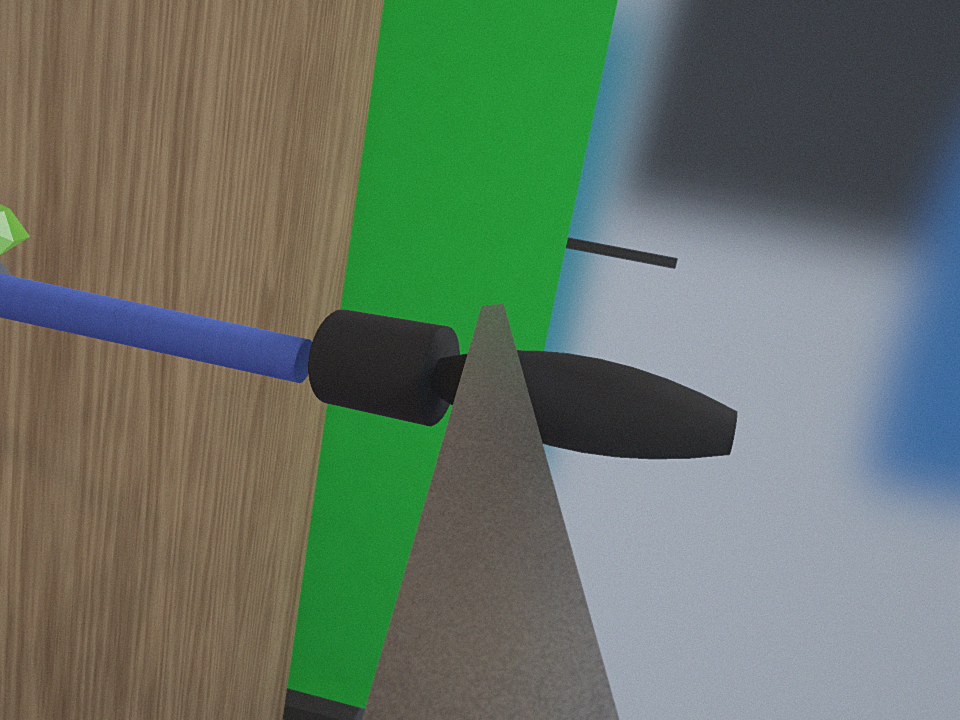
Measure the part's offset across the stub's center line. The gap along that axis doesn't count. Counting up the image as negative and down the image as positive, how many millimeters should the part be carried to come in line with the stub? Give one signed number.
+2 mm
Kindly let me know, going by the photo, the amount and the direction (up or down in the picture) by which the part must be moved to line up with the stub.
Down, 2 mm
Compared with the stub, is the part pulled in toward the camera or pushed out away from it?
Pulled in
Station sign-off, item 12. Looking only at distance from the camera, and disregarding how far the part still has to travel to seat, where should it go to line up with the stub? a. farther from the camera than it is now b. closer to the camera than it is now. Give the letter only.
a
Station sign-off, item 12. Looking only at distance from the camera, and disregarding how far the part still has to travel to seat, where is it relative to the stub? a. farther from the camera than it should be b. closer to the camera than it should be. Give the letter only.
b
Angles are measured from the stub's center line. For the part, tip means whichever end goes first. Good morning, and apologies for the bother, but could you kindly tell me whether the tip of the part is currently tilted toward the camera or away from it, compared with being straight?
Away
